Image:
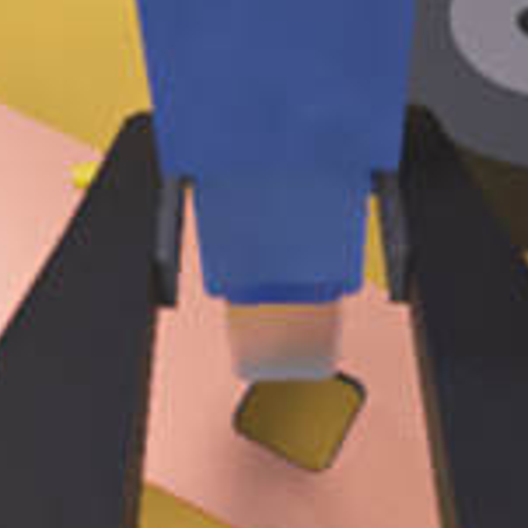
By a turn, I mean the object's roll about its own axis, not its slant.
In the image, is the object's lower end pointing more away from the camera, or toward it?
away
